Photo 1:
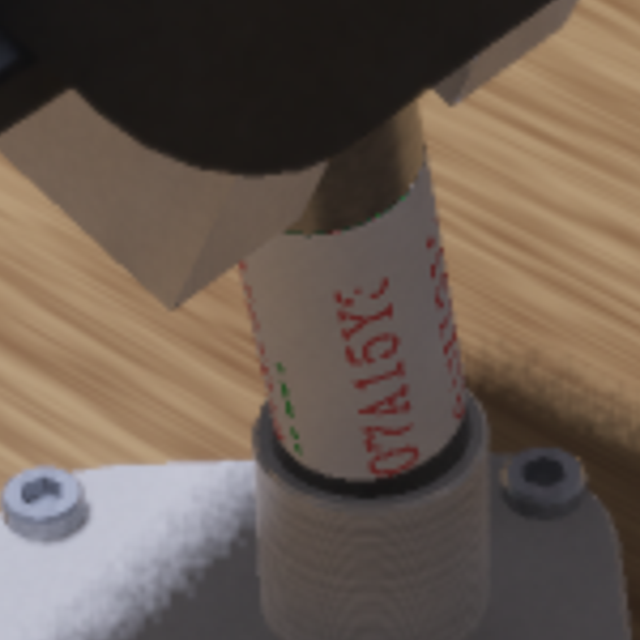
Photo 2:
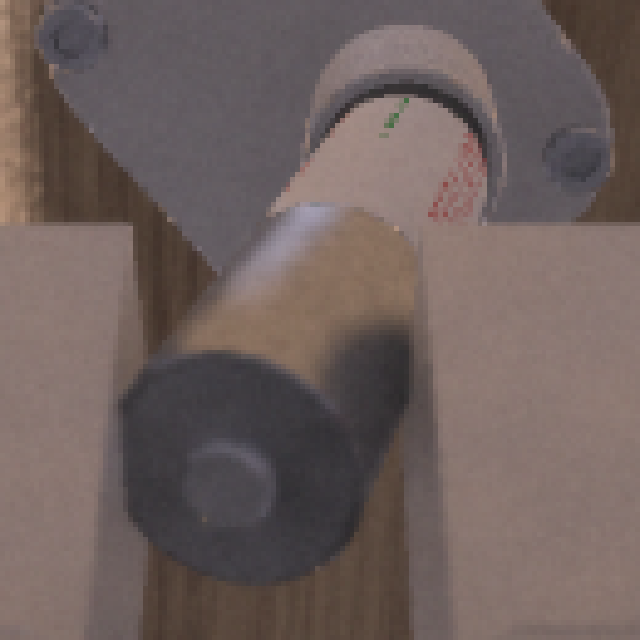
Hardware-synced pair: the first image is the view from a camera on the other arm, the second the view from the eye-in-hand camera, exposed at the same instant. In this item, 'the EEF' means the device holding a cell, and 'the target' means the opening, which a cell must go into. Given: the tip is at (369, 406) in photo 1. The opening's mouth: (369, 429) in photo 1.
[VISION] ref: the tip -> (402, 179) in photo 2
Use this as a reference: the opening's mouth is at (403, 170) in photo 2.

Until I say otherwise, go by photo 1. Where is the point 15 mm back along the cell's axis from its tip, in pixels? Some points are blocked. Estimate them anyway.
(343, 271)
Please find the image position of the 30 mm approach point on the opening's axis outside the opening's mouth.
(360, 102)
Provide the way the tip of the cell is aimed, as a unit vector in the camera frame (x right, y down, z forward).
[0.14, 0.64, 0.76]
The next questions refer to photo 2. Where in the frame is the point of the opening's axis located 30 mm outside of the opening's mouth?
(406, 308)
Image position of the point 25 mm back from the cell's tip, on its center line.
(336, 294)
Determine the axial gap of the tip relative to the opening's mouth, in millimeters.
2.4
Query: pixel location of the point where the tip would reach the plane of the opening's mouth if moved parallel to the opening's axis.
(402, 171)
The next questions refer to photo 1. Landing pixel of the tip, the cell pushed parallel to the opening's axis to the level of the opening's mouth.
(370, 430)
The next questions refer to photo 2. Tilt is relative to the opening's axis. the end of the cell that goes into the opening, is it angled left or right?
right
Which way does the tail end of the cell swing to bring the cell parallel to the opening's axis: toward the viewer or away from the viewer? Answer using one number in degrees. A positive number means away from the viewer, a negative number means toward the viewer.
0
